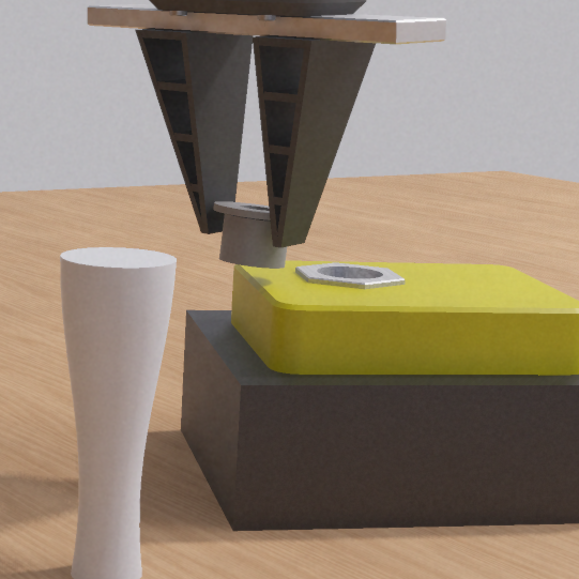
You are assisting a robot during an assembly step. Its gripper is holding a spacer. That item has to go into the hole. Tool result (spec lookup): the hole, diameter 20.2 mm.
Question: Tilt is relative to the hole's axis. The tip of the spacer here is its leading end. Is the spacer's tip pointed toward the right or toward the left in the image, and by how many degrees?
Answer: Toward the left, 4.0°
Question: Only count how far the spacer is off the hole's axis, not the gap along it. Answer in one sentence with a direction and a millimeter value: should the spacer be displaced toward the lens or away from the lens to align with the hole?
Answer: It should be displaced 14.0 mm away from the lens.
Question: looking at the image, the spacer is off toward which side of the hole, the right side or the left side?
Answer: the left side
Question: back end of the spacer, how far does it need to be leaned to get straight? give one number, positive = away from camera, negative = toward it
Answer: -3.2°
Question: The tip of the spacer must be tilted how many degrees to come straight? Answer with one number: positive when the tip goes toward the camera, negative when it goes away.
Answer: -3.2°
